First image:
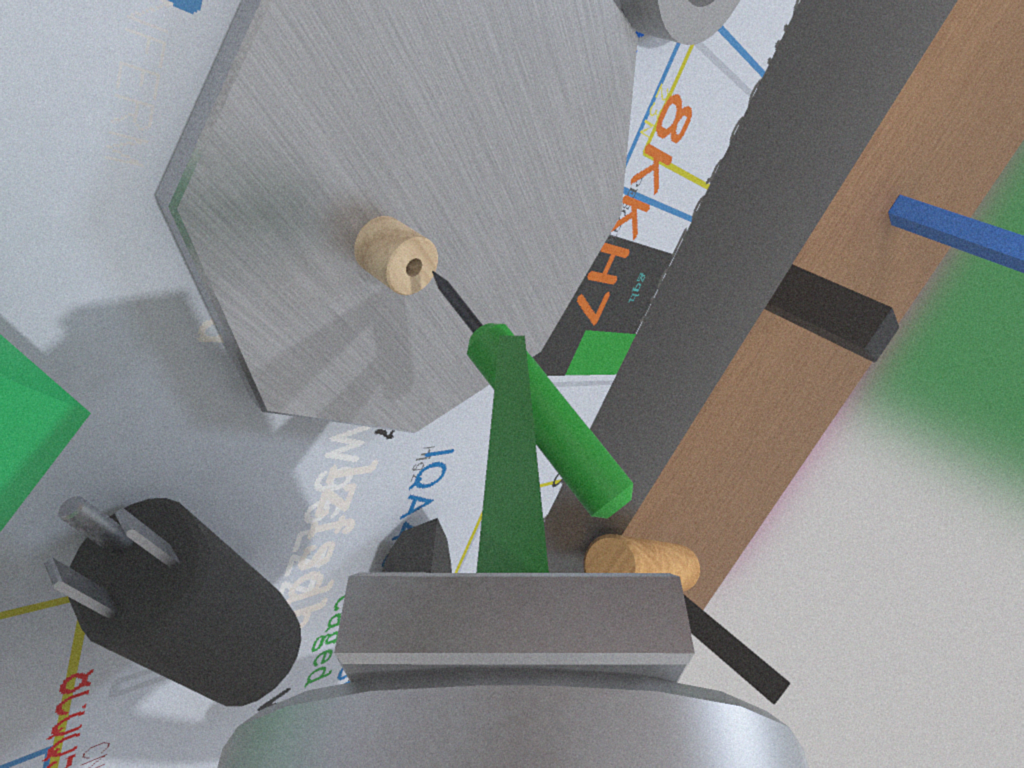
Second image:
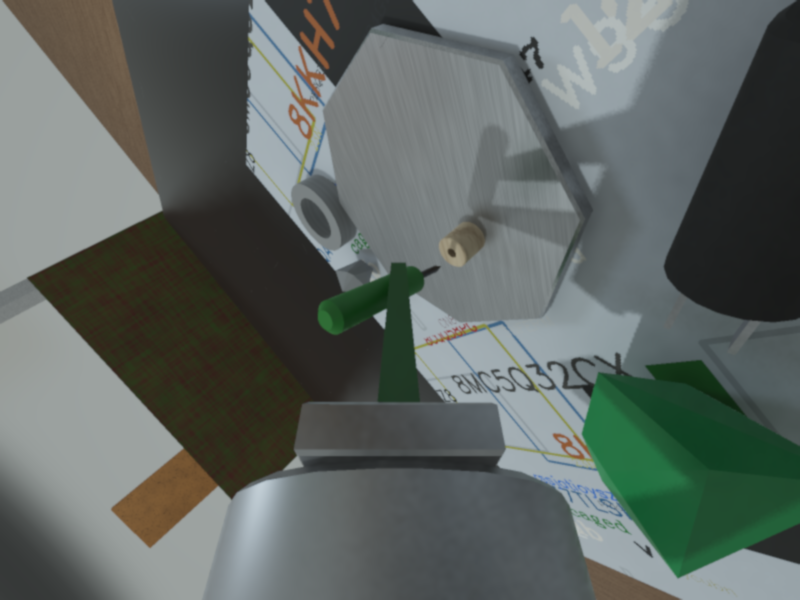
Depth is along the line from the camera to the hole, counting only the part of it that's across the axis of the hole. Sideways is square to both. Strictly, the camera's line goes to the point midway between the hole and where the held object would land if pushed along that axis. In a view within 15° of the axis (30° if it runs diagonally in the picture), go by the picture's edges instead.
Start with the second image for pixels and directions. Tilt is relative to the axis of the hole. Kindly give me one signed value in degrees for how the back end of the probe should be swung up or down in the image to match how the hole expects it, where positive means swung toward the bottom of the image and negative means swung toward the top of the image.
+9°

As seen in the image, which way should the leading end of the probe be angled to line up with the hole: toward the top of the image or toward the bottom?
top

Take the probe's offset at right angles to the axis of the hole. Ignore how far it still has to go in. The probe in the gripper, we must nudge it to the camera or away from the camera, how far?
To the camera, 2 mm.

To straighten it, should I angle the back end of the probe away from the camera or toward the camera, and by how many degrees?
Away from the camera, 22 degrees

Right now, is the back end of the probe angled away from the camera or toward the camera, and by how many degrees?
Toward the camera, 22 degrees

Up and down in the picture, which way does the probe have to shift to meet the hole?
Up

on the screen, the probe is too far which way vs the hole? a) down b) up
a
